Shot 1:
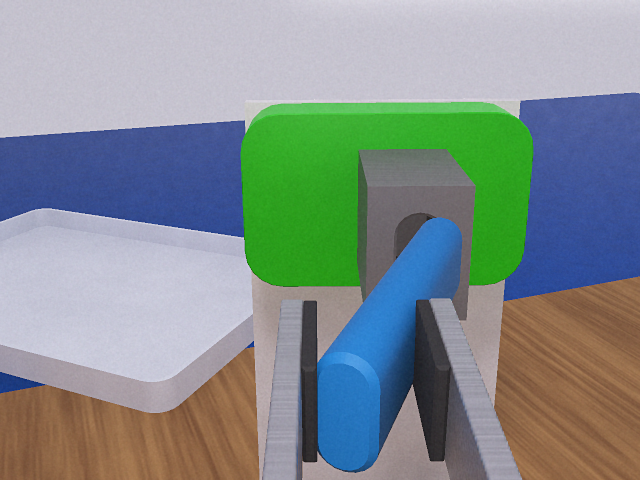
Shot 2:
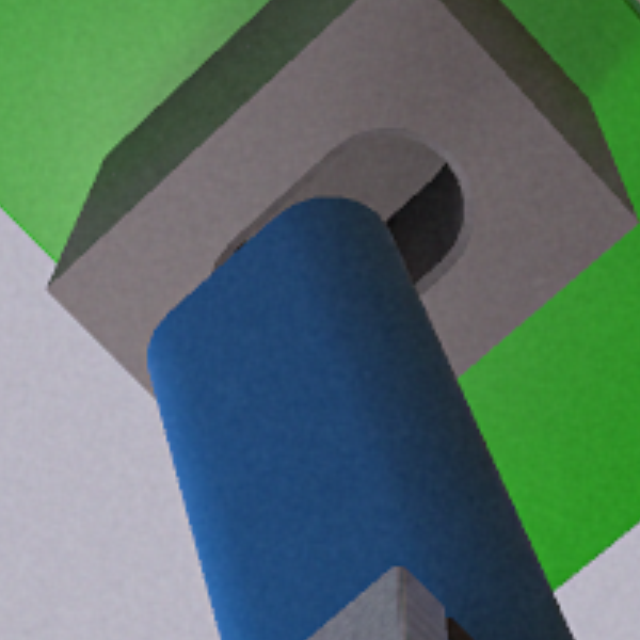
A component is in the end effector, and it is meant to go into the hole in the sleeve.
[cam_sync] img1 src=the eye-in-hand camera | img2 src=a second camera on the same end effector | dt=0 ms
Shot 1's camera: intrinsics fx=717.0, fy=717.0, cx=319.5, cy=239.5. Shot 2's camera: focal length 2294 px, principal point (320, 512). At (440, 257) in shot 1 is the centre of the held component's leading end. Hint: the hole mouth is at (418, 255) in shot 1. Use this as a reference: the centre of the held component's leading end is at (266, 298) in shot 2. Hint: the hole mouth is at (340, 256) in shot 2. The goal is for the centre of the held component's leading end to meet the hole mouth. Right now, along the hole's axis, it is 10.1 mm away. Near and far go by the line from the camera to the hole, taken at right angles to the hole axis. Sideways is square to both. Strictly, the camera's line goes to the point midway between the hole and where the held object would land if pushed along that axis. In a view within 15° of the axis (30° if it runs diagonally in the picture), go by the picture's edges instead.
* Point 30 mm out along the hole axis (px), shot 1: (438, 308)
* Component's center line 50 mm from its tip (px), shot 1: (380, 356)
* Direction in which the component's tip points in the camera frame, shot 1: [0.34, -0.30, 0.89]
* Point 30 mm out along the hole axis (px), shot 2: (333, 399)
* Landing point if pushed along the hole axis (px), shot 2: (272, 255)
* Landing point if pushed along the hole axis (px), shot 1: (433, 241)
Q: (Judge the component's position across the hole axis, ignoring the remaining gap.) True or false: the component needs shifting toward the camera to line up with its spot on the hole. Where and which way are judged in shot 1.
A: False
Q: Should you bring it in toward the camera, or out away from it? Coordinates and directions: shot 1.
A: Out away from it
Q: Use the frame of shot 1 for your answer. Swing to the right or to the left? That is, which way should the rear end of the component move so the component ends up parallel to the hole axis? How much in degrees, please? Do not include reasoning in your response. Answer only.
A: Right, 18.1°
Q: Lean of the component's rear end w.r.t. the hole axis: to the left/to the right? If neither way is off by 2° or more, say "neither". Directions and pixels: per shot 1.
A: Left
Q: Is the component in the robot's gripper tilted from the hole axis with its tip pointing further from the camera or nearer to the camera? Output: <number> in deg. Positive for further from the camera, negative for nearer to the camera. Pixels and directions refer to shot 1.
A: 9.1
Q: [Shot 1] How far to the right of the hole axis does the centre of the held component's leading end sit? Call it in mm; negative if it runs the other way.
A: 4.4
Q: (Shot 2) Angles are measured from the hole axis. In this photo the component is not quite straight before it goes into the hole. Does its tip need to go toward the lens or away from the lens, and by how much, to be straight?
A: Away from the lens, 14.4°
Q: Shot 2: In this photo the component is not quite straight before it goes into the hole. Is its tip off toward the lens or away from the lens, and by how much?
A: Toward the lens, 14.4°
